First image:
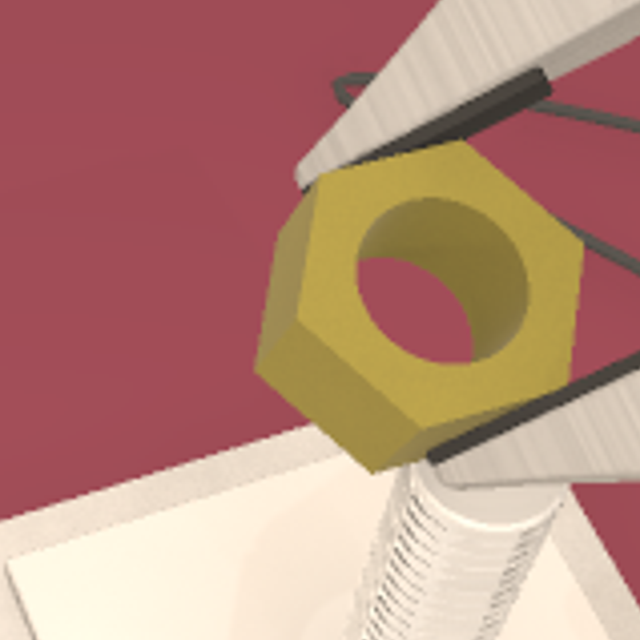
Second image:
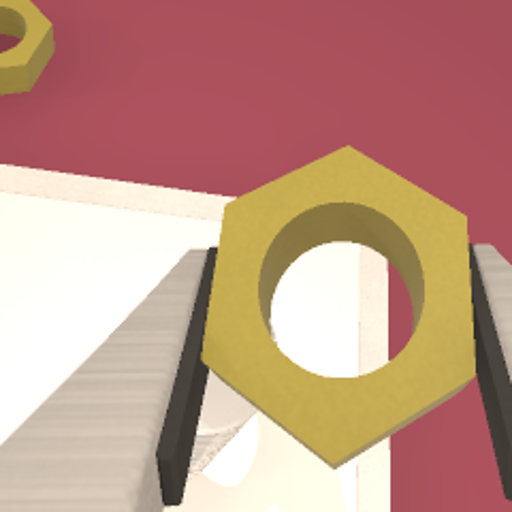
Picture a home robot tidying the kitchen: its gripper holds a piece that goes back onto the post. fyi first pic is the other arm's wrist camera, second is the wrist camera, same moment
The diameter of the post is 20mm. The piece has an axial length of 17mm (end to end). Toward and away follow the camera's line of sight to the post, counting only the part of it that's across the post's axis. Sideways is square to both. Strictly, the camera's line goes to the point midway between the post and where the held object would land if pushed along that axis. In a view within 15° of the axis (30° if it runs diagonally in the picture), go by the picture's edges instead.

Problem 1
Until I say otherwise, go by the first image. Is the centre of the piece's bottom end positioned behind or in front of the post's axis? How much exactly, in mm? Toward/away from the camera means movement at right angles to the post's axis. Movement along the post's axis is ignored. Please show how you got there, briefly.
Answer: The first image: leading end at x=391, y=335, post at x=489, y=459
The second image: leading end at x=341, y=314, post at x=211, y=353
Let g be the gap along the axis, d the offset away from the first image's camera, and s the offset to the right in the first image
s ≈ -15.8 mm
In the first image it looks 9.7 mm out along the axis: 0.56 g + 0.83 d + 0.05 s = 9.7
In the second image it looks 14.6 mm across the axis (right is positive): 0.92 d - 0.39 s = 14.6
Solving: g = 5.1 mm, d = 9.2 mm
Answer: Behind, 9.2 mm
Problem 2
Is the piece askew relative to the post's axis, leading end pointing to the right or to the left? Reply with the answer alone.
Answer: Left
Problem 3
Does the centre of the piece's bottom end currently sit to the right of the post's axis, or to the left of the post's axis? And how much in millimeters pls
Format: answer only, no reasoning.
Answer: Left, 15.8 mm
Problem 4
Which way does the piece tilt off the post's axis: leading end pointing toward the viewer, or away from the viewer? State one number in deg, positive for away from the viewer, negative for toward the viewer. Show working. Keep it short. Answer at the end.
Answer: Leading end at x=391, y=335
10 mm back along its center line: x=420, y=303
If it were straight, that would be at x=406, y=286
The difference has a component of 9.7 px toward the viewer
At about 6.86 px/mm, that's 9.7 / 6.86 = 1.4 mm
Its rear end leans asin(1.4 / 10) = 8° that way, so its leading end points away from the viewer
Answer: 8
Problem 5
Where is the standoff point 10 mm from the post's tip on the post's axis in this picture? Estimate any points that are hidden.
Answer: x=508, y=414
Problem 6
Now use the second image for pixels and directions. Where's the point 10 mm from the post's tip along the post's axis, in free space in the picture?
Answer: x=220, y=334
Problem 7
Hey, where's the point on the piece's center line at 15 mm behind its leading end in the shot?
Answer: x=341, y=287
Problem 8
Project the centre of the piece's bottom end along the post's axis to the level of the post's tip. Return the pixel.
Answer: x=332, y=324
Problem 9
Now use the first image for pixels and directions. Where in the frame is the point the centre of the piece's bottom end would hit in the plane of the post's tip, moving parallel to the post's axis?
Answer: x=384, y=359
